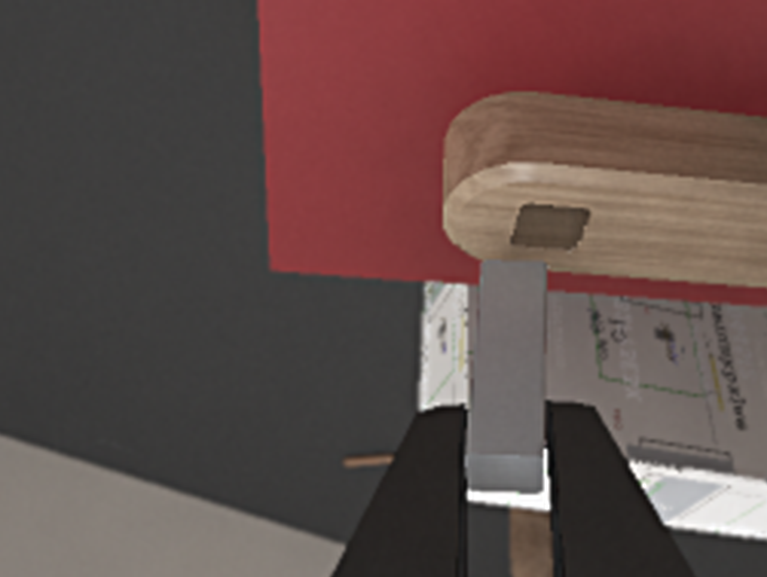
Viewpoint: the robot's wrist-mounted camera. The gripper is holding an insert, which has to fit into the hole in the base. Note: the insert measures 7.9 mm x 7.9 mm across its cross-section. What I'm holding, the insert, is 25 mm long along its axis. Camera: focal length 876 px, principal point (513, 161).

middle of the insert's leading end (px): (514, 281)
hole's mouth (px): (550, 228)
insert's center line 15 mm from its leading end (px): (509, 388)
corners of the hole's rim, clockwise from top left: (522, 203), (592, 209), (576, 251), (509, 245)
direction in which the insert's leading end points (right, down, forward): [0.04, -0.68, 0.73]
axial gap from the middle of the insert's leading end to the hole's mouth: 4.0 mm

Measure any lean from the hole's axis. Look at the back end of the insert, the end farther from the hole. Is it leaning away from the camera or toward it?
Toward it

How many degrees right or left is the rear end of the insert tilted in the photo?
4° left.

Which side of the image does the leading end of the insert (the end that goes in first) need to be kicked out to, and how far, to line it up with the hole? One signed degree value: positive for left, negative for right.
4°

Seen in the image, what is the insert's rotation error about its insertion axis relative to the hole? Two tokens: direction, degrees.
anticlockwise 11

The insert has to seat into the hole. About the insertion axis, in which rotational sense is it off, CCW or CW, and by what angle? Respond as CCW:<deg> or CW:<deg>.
CCW:11

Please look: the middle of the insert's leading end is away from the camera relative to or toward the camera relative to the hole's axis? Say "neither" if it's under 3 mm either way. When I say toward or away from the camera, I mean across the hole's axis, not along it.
away

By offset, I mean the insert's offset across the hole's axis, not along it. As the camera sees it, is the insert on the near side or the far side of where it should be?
the far side
